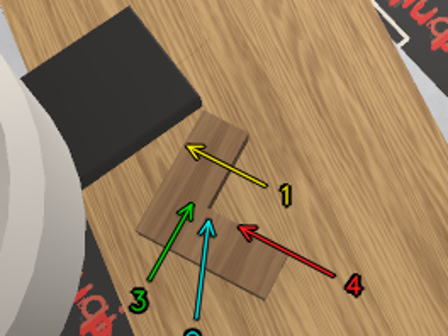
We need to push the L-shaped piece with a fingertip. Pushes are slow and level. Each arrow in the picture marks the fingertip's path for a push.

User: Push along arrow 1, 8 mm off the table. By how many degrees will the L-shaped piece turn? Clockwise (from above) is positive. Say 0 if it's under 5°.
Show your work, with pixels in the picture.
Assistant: The push goes from (265, 185) to (188, 146).
In the picture, it goes mostly left.
The center of mass is at (210, 211).
The push's line passes above the center of mass.
Pushing left, above the center of mass, turns it counterclockwise.
Answer: -41
